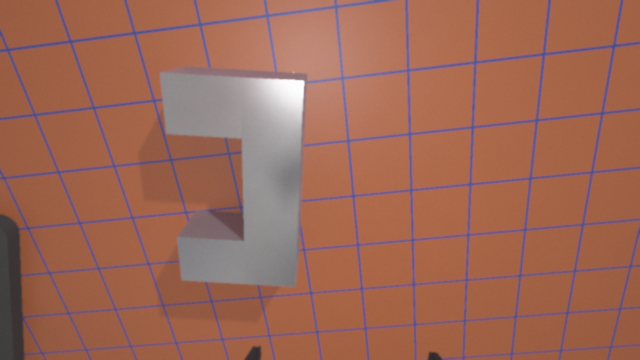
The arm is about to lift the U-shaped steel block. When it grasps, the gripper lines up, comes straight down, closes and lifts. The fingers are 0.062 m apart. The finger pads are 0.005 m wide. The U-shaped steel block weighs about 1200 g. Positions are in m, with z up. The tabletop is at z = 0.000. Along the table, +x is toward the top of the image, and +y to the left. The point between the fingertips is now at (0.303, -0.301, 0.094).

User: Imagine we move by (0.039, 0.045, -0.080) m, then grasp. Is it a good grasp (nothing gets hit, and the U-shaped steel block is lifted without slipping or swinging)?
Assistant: Yes.

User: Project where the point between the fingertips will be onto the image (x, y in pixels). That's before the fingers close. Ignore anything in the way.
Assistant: (255, 176)

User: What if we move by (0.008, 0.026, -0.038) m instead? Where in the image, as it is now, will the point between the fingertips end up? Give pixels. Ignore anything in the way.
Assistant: (285, 273)

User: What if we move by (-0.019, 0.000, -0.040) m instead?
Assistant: (339, 315)

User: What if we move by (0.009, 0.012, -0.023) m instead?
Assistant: (313, 292)

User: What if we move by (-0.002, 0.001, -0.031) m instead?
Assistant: (339, 299)
